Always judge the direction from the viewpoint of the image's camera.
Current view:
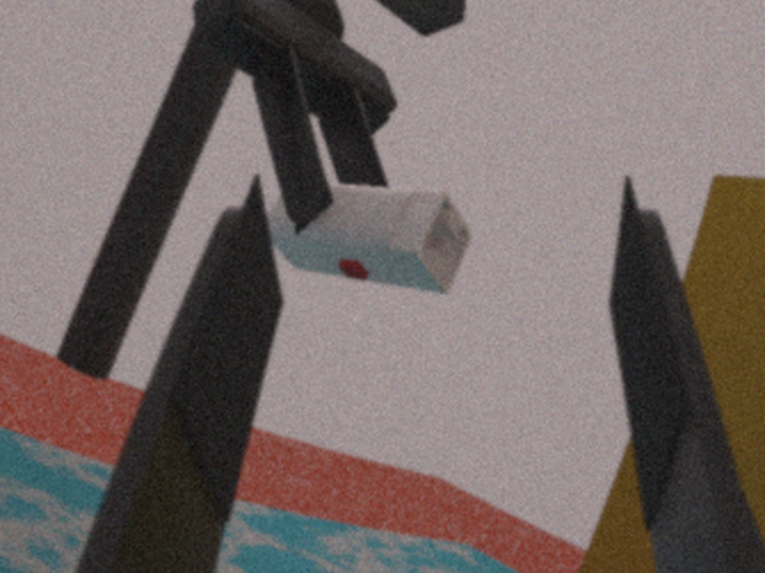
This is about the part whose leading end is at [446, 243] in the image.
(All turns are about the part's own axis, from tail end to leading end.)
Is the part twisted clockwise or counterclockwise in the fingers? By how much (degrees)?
Clockwise, 17 degrees
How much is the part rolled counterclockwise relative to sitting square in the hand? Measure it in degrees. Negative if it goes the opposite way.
-17
